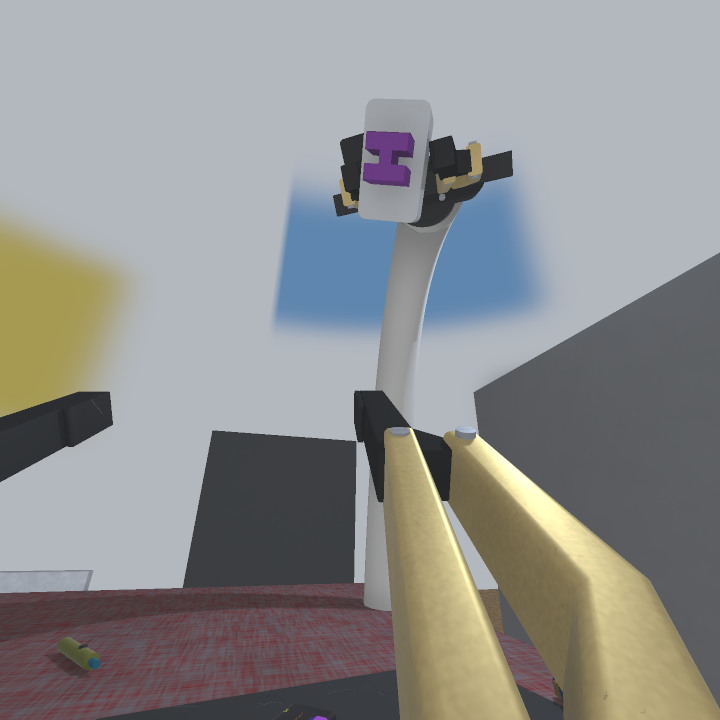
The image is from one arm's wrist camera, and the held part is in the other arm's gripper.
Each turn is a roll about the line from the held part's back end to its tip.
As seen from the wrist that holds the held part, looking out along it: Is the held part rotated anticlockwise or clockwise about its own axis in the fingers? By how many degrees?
anticlockwise, 16.4°
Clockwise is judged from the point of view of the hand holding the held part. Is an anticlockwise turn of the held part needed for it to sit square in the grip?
no
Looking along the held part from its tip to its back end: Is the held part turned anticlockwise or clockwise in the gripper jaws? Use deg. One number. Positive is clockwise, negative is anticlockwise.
16.4
